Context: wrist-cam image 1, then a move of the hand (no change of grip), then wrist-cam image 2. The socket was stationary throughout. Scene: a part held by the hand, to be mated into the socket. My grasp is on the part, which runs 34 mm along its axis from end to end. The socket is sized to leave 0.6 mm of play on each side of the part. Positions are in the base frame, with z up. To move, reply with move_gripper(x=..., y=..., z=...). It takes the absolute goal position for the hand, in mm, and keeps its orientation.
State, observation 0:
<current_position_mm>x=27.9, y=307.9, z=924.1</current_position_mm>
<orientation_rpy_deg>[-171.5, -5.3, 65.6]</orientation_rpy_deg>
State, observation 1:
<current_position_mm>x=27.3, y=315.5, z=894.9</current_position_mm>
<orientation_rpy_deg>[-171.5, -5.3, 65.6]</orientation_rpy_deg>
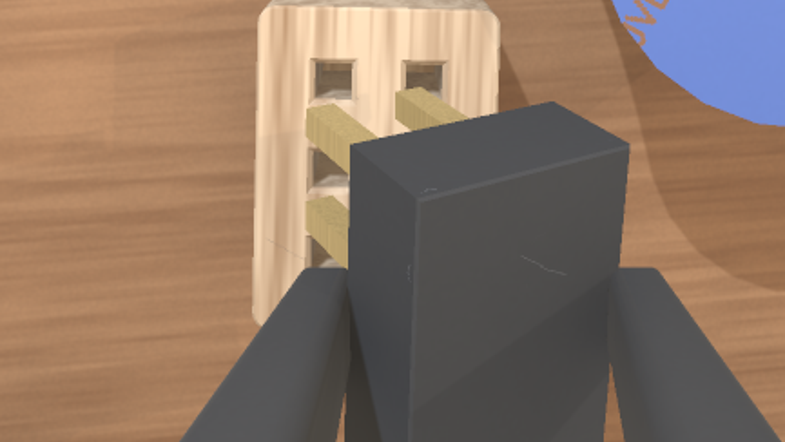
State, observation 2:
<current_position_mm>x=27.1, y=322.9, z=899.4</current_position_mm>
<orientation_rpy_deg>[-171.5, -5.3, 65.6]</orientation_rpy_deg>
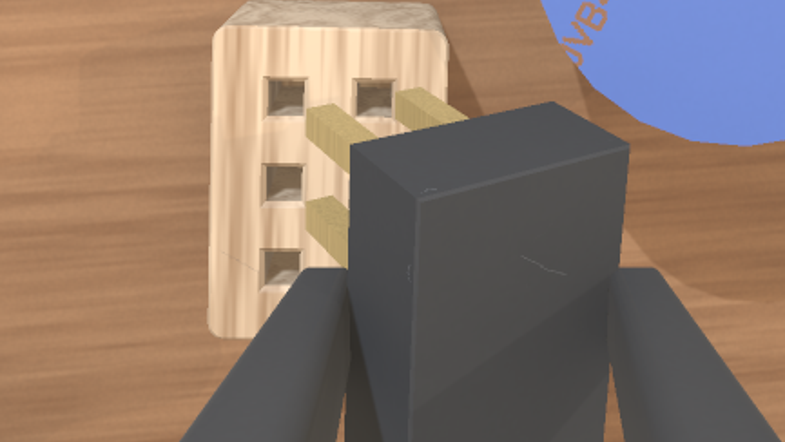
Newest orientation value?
[-171.5, -5.3, 65.6]
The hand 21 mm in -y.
move_gripper(x=27.1, y=301.9, z=899.4)
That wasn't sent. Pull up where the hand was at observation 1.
x=27.3, y=315.5, z=894.9
